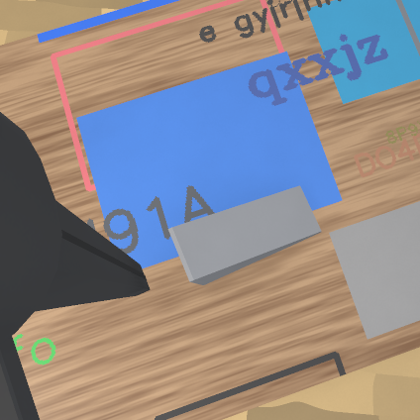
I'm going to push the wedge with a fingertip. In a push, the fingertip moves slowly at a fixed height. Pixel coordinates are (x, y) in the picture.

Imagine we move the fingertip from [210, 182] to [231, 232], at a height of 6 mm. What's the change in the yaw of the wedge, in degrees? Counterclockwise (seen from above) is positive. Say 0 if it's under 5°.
0
